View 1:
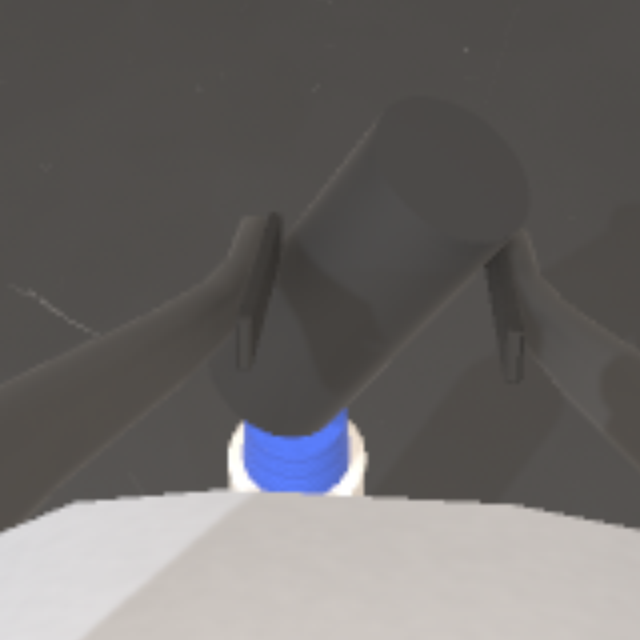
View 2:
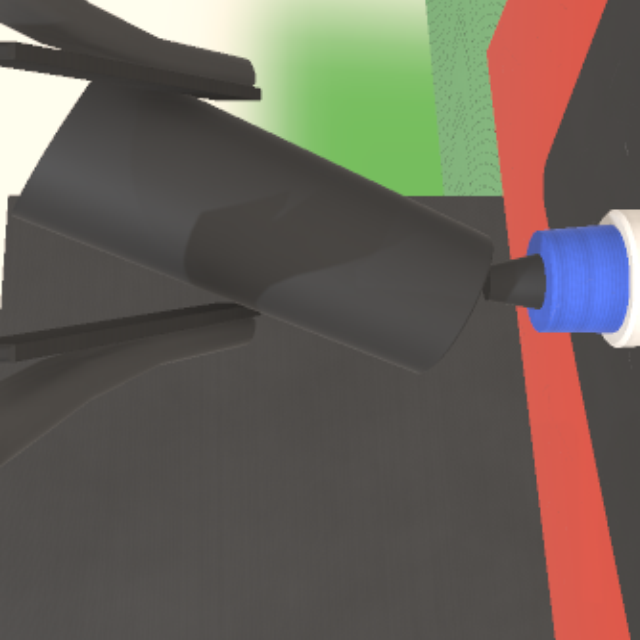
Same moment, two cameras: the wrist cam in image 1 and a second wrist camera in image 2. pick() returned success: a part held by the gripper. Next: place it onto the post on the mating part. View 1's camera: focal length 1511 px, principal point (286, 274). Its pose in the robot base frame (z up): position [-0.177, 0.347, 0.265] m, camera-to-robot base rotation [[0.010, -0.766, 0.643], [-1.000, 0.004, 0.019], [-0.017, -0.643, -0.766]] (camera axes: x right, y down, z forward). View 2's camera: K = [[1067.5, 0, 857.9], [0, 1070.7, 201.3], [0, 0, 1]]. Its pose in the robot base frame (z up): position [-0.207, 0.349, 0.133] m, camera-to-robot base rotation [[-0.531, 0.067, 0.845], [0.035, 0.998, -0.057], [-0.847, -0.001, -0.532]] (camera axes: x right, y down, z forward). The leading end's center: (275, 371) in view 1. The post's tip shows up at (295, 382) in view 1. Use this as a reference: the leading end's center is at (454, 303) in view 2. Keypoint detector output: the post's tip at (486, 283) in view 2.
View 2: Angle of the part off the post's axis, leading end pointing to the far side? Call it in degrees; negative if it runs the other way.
4

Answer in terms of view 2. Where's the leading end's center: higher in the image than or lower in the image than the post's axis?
Lower

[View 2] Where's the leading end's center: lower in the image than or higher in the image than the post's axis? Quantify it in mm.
2.6 mm lower

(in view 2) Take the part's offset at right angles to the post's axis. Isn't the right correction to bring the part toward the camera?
No

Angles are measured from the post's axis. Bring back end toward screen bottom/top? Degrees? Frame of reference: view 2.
Toward screen bottom, 26°
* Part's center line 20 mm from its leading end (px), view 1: (343, 293)
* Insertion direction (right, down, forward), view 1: [0.02, 0.64, 0.77]
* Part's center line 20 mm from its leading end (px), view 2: (303, 238)
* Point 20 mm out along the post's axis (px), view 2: (322, 289)
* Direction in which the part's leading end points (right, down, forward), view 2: [0.74, 0.45, 0.50]
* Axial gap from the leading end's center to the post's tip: 4.5 mm
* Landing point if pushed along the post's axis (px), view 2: (489, 302)
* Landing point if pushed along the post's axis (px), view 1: (276, 391)

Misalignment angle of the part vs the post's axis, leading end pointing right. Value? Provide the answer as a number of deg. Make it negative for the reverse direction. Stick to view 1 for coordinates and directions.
-26

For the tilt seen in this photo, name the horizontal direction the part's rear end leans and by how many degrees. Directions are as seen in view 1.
Right, 26°
